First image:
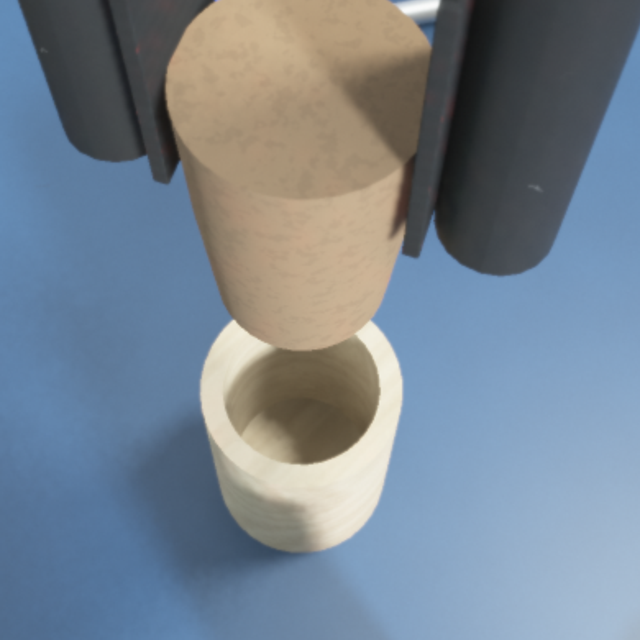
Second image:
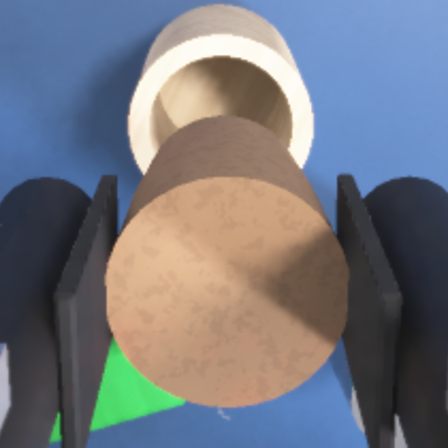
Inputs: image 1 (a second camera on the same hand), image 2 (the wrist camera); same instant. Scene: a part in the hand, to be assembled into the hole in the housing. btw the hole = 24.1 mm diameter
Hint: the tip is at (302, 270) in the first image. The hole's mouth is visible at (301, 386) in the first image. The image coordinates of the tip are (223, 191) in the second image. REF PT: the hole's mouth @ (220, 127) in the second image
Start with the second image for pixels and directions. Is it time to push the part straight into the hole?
Yes. It's lined up and straight, so push it straight in.
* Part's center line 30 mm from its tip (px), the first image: (303, 134)
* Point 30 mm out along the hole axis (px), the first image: (301, 304)
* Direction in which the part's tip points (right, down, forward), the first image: [-0.01, 0.51, 0.86]
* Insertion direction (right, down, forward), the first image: [-0.01, 0.51, 0.86]
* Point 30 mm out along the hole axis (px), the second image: (222, 173)
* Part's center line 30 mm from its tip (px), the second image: (226, 266)
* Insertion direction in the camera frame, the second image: [0.02, -0.30, 0.95]
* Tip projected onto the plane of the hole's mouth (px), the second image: (220, 126)
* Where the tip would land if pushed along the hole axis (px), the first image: (301, 386)
